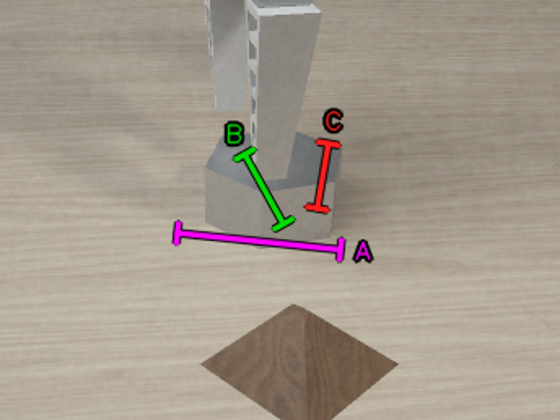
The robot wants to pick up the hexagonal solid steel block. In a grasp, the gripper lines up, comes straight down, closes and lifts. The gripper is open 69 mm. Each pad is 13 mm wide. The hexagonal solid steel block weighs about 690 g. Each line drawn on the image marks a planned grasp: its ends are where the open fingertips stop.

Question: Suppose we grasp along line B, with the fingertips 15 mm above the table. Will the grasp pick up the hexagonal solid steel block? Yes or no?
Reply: Yes
